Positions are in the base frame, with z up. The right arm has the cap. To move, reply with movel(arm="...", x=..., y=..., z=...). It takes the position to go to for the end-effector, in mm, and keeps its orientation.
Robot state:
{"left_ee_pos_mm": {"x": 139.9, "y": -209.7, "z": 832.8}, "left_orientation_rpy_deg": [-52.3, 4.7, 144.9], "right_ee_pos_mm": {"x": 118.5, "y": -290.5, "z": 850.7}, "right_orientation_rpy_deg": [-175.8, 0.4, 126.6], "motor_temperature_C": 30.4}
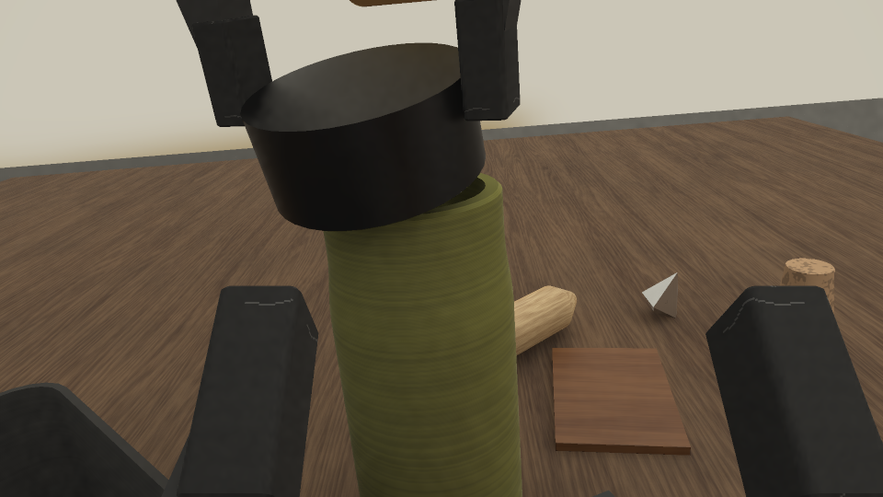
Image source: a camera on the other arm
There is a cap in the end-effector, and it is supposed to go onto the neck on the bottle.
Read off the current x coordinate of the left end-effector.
139.9
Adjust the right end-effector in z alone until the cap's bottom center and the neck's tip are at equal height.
movel(arm="right", x=118.5, y=-290.5, z=843.5)
